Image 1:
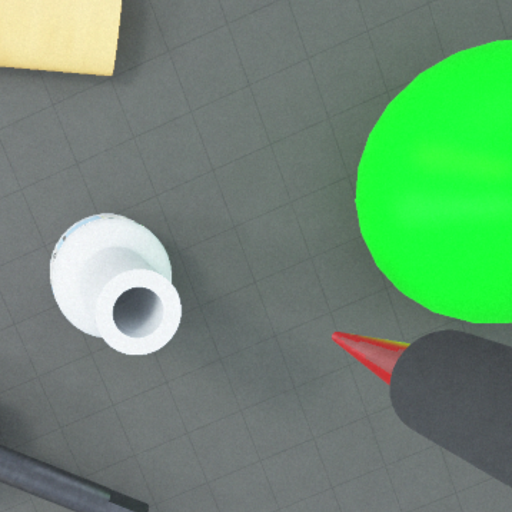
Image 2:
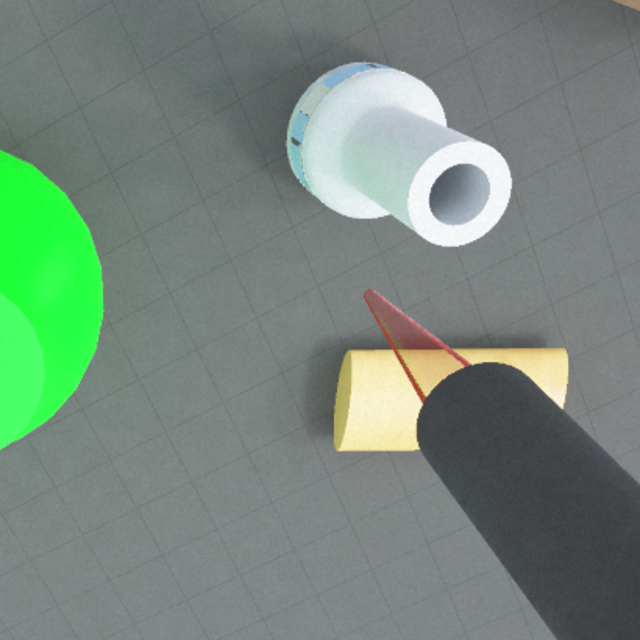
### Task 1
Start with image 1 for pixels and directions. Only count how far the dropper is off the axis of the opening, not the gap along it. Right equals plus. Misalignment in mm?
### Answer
24 mm
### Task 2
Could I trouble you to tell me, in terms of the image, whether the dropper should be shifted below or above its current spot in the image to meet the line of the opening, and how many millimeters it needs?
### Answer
Below, 3 mm
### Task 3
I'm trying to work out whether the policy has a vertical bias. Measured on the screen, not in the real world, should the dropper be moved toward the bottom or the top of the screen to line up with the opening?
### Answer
Bottom
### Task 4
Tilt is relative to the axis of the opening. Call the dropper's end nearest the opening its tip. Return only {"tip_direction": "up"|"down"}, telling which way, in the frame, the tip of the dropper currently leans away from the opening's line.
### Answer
{"tip_direction": "down"}
